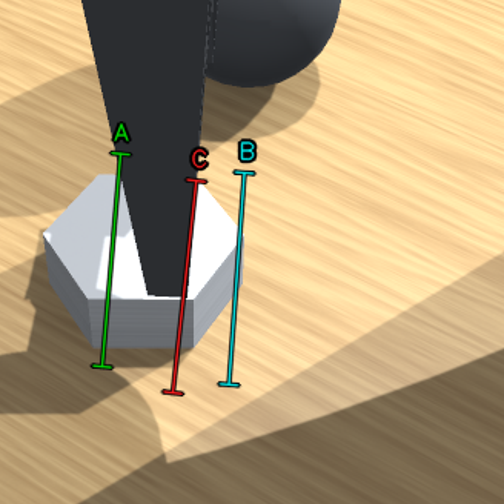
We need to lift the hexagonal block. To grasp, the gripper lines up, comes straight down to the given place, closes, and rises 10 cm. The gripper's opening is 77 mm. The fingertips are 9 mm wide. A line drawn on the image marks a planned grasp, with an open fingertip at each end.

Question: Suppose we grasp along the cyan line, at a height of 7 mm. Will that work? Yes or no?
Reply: No
